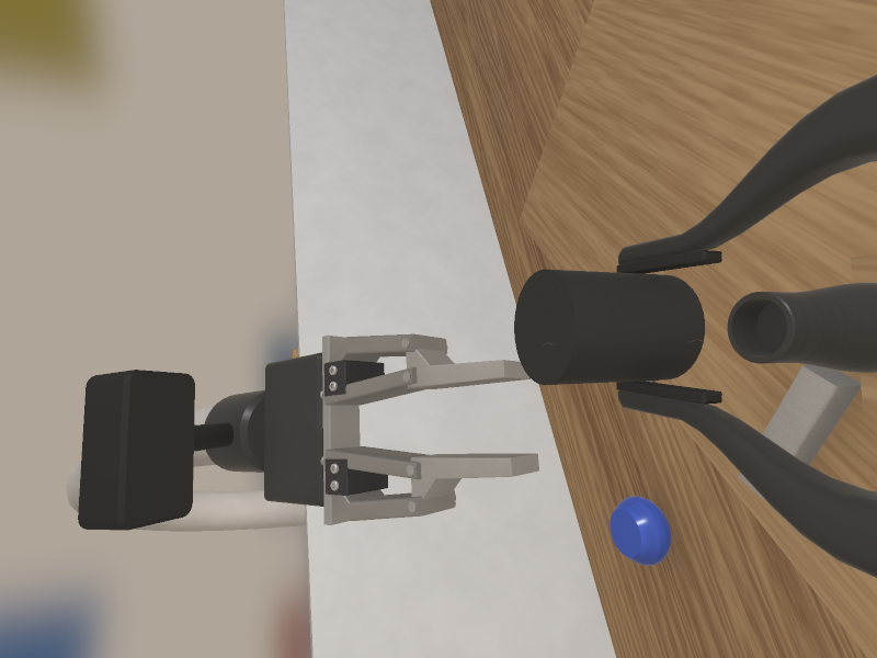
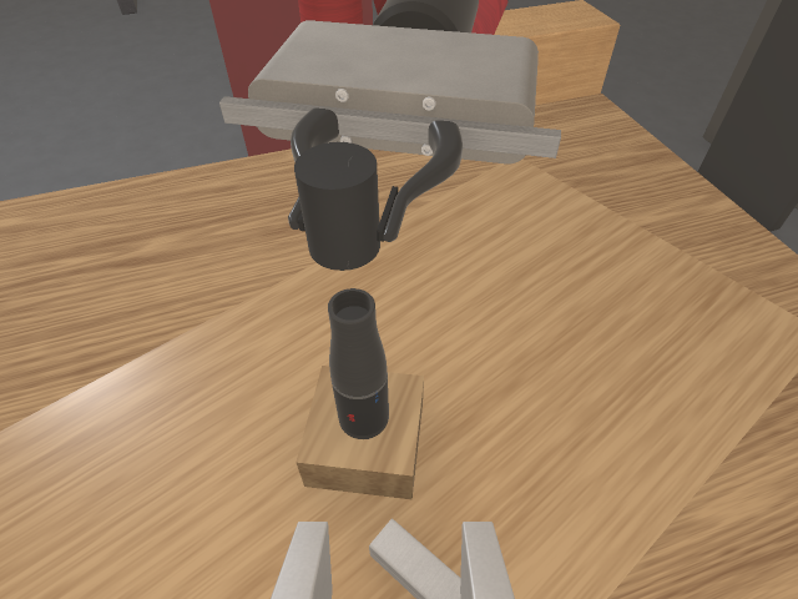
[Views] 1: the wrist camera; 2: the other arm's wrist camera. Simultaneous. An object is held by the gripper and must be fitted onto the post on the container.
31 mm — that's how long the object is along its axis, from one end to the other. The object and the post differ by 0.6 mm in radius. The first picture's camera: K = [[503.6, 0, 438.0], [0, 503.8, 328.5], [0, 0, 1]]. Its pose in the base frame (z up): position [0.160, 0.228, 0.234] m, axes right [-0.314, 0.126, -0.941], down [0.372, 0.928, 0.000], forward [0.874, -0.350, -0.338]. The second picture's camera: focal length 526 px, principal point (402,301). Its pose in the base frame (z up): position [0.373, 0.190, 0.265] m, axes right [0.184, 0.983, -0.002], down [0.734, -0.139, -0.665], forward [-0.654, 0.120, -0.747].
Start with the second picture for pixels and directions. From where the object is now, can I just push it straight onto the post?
Yes. It's lined up and straight, so slide it straight on.
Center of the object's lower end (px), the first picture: (662,327)
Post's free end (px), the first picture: (757,327)
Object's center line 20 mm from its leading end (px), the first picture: (587,327)
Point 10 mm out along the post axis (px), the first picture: (727,327)
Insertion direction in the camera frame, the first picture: [0.94, 0.00, 0.34]
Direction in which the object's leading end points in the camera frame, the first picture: [0.94, 0.00, 0.34]
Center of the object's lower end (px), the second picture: (344,245)
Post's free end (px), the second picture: (351,305)
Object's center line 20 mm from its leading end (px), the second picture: (339,196)
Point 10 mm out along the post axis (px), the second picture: (349,286)
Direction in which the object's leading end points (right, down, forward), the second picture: [0.00, 0.66, 0.75]
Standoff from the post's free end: 29.5 mm
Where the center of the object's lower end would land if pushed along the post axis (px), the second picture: (351,305)
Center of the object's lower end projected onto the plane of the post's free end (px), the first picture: (757,327)

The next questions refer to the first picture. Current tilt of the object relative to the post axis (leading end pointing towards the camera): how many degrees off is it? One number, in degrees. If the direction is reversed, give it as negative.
0

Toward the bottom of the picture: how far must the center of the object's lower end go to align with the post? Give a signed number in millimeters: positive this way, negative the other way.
0.0
